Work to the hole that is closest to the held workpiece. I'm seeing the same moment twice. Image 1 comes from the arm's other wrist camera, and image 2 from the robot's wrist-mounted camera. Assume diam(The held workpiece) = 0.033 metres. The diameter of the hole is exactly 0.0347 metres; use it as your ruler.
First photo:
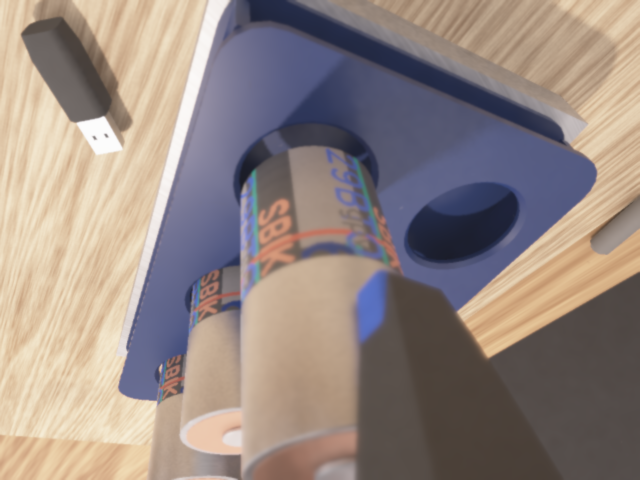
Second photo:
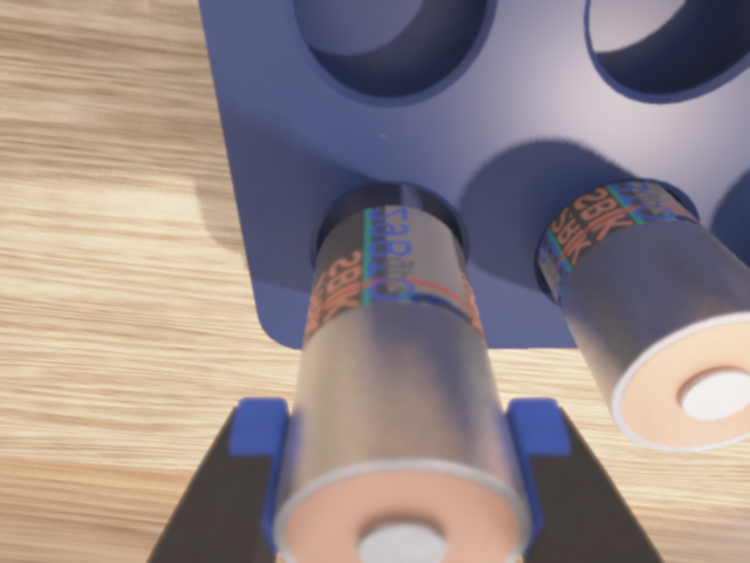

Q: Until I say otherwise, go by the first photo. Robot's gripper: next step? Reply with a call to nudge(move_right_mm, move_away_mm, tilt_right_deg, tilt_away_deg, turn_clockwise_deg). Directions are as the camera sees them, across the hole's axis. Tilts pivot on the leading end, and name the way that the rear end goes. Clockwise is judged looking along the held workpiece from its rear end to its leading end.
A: nudge(0.3, 0.2, 0, 0, 0)
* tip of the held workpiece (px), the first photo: [308, 201]
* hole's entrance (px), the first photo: [307, 185]
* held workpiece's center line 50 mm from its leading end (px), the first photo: [340, 397]
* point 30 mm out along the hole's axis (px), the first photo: [322, 276]
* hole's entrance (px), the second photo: [389, 254]
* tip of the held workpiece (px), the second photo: [390, 271]
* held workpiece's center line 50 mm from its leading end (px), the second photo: [398, 465]
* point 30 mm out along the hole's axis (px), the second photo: [393, 341]
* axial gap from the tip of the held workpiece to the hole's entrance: 6.2 mm
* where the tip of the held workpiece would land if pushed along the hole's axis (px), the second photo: [389, 256]
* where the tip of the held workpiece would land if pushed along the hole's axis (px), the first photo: [305, 185]
